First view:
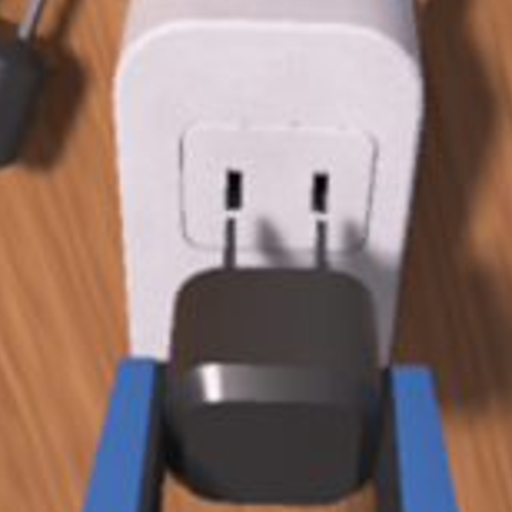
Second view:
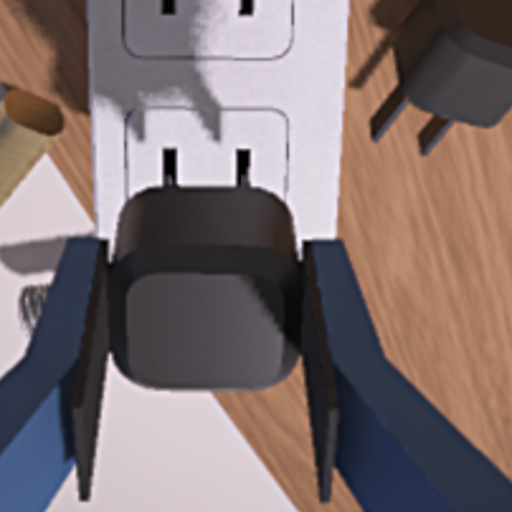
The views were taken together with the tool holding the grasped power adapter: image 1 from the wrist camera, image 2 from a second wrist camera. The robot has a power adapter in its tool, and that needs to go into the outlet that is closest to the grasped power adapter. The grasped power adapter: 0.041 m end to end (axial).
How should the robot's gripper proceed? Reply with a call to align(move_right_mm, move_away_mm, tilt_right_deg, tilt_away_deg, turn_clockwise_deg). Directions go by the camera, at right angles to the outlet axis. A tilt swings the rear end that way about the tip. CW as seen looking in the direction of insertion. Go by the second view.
align(0.0, 0.2, 0, 0, 0)
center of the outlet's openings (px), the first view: (276, 191)
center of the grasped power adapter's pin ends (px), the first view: (275, 234)
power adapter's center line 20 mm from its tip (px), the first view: (273, 331)
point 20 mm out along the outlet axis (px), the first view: (274, 281)
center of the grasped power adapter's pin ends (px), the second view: (206, 191)
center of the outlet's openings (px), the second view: (206, 166)
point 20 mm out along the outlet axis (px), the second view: (206, 222)
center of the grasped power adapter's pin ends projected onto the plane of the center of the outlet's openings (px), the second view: (206, 165)
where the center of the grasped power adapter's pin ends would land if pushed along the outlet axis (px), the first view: (276, 193)
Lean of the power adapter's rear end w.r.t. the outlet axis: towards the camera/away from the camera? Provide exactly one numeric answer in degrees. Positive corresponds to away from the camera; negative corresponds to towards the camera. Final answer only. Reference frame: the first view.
0
